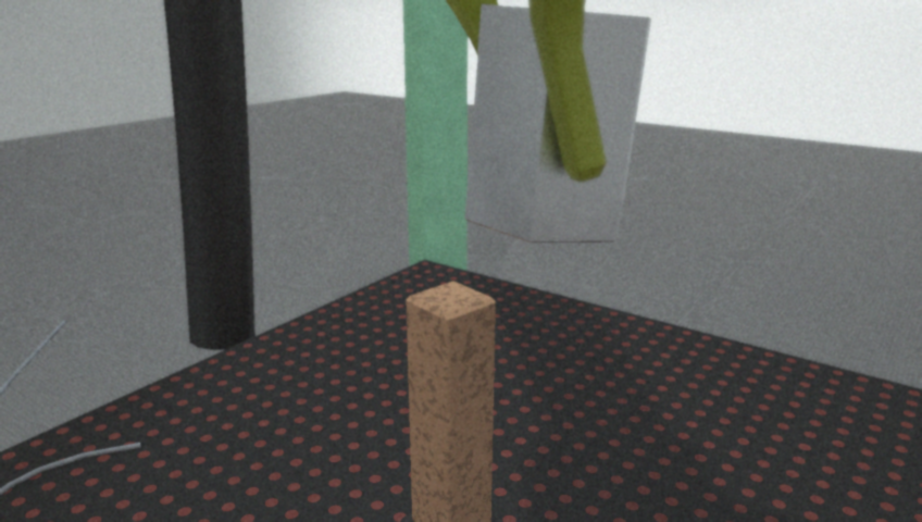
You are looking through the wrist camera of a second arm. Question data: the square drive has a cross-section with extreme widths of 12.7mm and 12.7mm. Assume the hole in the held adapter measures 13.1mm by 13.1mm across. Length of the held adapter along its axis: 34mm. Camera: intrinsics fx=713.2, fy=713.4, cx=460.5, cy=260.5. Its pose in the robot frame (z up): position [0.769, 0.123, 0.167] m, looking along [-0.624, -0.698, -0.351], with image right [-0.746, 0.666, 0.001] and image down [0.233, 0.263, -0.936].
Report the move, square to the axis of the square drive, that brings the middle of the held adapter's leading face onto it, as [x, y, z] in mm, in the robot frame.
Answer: [7.3, -16.6, 0.0]
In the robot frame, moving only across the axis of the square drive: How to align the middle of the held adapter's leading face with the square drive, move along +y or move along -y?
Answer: -y
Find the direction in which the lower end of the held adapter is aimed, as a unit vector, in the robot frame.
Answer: [0.07, -0.03, -1.00]
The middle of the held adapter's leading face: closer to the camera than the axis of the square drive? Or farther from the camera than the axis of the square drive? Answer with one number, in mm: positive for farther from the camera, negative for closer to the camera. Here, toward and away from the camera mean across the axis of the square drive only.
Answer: -7
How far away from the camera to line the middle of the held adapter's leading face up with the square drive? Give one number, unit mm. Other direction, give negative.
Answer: +7
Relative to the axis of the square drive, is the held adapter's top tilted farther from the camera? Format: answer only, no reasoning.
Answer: yes
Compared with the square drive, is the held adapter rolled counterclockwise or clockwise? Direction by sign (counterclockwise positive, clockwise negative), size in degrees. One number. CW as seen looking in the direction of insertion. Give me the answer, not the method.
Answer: -27
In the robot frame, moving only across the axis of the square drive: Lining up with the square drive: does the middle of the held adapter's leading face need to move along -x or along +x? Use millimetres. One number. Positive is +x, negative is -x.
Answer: +7
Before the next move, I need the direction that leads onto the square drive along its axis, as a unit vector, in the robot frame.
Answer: [0.00, 0.00, -1.00]
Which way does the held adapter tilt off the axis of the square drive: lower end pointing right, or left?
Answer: left
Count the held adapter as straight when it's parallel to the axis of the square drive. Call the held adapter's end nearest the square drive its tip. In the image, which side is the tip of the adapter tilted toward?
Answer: Left
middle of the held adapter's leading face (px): (545, 220)
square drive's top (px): (450, 296)
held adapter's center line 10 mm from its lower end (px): (551, 163)
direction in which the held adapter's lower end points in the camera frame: [-0.07, 0.94, 0.33]
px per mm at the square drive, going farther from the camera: 2.1
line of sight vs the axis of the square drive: 67°
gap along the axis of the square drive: 18 mm
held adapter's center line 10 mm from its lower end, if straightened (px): (547, 163)
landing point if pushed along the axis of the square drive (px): (540, 312)
